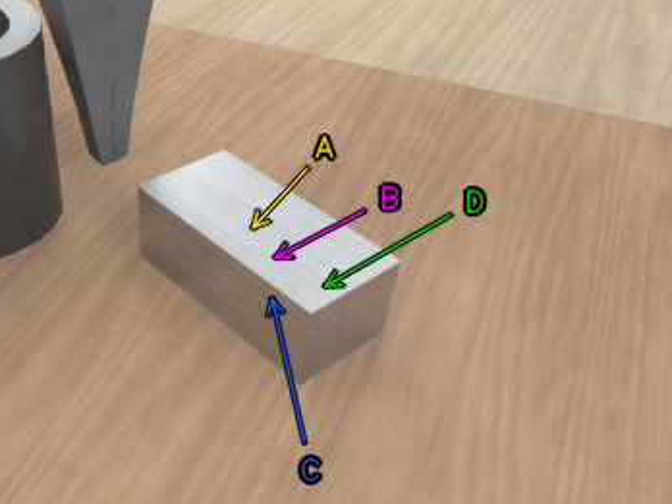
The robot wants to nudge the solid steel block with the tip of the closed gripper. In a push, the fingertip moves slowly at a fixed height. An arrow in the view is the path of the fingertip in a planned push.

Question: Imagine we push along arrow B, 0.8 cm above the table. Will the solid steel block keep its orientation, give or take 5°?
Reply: Yes.
